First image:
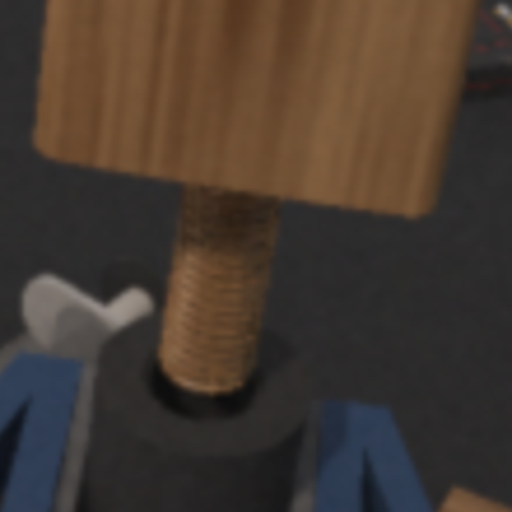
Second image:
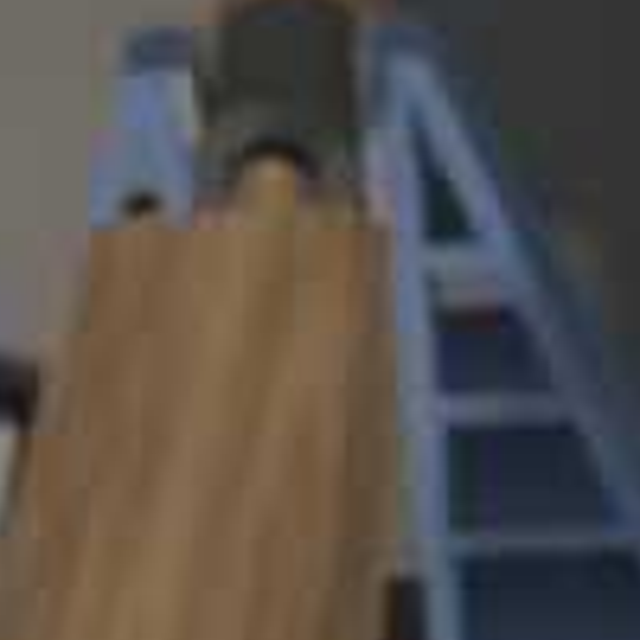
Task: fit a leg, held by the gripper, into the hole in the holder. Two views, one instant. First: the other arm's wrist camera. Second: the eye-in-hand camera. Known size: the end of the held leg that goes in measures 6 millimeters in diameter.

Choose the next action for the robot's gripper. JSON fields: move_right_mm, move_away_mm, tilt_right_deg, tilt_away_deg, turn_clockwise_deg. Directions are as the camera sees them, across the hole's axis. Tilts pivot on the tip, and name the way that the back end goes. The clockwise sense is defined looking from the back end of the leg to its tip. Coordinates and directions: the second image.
{"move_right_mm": 0.0, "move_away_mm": 0.0, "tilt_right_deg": 0, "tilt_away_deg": 0, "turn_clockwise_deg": 0}
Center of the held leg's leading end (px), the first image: (206, 362)
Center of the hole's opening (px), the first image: (203, 379)
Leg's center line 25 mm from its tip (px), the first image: (257, 35)
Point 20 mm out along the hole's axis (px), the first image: (242, 129)
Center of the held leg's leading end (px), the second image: (271, 187)
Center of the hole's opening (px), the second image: (272, 178)
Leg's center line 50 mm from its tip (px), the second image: (204, 567)
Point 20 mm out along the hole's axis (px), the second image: (250, 308)
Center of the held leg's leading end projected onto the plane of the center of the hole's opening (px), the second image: (272, 178)
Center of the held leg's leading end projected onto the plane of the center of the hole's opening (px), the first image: (203, 379)
